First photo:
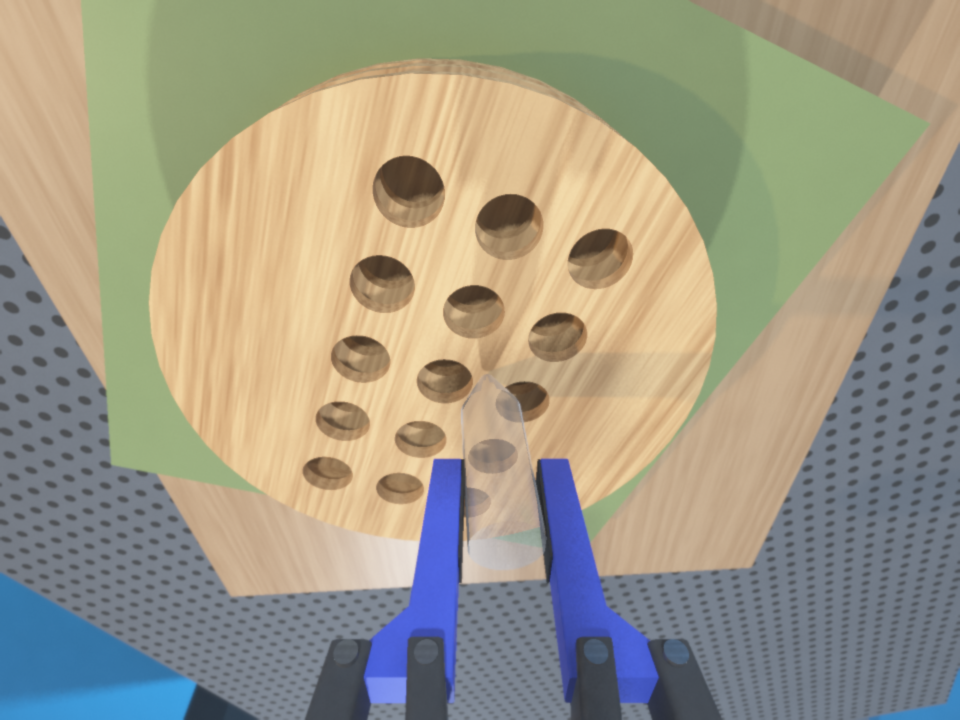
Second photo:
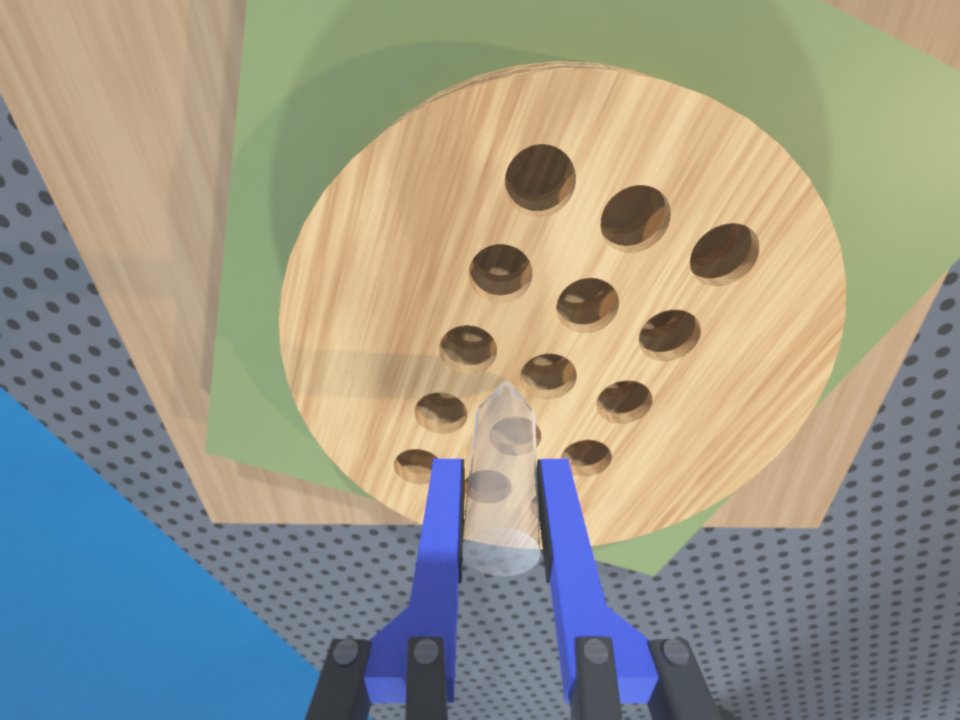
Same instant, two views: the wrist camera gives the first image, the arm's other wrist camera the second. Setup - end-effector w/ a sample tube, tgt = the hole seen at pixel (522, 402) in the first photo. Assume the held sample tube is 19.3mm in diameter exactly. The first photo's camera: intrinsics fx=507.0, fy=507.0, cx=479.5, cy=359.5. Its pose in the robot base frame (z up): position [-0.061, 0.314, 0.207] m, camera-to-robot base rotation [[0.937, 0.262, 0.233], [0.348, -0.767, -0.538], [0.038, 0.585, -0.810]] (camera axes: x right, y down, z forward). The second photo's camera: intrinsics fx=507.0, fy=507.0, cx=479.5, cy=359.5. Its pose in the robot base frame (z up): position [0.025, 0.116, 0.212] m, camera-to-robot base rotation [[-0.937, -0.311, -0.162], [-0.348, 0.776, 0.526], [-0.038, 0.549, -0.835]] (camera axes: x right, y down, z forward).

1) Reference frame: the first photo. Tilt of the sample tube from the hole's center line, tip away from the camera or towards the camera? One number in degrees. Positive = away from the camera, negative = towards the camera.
1

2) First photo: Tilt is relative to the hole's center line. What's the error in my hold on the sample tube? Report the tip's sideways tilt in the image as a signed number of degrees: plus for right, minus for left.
-2°

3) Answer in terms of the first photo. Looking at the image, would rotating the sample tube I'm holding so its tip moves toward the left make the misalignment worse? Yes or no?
Yes

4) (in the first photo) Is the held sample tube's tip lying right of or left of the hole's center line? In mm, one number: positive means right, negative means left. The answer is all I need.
-12

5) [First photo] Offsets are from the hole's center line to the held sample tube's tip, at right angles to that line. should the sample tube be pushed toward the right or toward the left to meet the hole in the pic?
toward the right

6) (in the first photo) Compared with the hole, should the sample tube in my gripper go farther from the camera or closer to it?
It should go farther from the camera.

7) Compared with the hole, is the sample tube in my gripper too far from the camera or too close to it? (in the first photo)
It's too close to the camera.
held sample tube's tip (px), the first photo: (486, 379)
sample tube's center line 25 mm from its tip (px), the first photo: (492, 428)
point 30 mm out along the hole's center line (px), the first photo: (532, 463)
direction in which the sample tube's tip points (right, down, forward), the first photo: [-0.06, -0.57, 0.82]
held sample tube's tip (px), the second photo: (506, 386)
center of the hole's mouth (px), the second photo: (468, 350)
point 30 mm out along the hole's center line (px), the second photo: (462, 405)
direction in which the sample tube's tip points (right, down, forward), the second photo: [0.06, -0.56, 0.82]
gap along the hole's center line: 3 mm
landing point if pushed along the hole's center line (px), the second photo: (506, 382)
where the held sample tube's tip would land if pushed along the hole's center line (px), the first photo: (486, 375)

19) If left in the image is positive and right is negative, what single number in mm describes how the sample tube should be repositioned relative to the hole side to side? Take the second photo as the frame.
+14 mm

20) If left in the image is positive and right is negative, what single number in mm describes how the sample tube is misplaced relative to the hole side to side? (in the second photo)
-14 mm
